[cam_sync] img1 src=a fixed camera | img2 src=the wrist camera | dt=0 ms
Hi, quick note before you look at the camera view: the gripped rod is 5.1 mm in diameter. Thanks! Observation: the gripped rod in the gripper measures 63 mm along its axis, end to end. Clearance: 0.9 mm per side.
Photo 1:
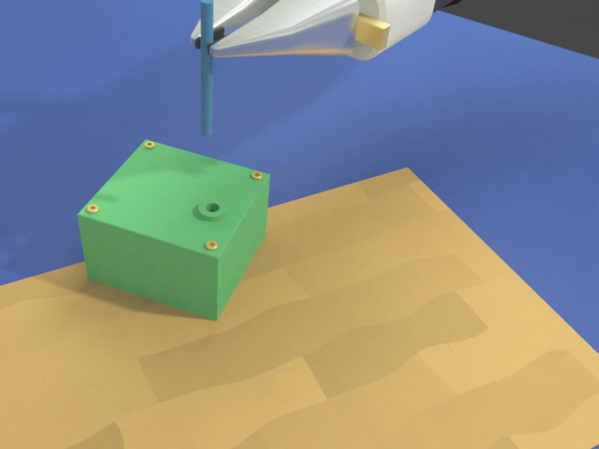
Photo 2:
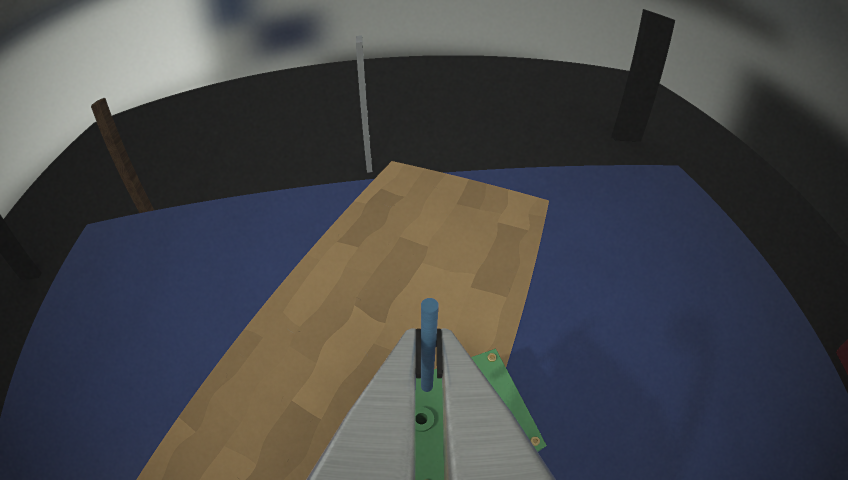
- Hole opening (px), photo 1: (212, 207)
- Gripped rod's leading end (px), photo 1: (206, 132)
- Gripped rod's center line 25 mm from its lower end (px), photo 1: (206, 84)
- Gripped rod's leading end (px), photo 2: (426, 386)
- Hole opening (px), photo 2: (421, 418)
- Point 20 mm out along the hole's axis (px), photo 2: (421, 407)
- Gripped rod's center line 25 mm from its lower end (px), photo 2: (427, 362)
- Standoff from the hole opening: 44.7 mm
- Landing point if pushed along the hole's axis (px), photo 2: (425, 415)
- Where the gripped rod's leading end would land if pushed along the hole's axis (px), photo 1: (206, 207)
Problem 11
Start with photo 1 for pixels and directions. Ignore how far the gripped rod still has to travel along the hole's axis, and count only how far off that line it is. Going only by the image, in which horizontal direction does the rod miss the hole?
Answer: Leftward
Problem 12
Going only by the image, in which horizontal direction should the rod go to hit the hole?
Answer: Rightward
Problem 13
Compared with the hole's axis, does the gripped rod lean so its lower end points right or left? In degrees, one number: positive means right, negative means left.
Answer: 0
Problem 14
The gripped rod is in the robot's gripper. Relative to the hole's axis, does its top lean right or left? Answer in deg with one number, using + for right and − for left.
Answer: 0
